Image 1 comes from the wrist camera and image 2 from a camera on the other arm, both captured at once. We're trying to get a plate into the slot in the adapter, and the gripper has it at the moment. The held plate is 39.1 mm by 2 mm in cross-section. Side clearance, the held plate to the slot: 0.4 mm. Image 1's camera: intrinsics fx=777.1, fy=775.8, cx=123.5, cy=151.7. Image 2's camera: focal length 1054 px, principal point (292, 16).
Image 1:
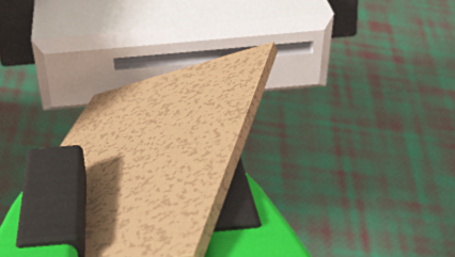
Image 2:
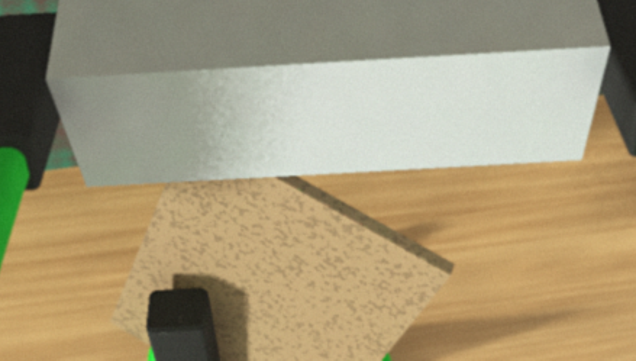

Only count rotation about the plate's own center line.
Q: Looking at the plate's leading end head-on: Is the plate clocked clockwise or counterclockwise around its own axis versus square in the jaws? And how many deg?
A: clockwise, 24°

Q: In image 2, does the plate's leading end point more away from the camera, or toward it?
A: toward

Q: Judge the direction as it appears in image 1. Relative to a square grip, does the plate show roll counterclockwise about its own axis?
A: yes

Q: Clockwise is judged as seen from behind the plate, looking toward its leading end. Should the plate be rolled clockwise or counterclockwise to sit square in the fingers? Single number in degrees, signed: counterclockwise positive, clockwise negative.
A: -24

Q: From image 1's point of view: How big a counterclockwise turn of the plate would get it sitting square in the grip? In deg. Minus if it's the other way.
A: -24
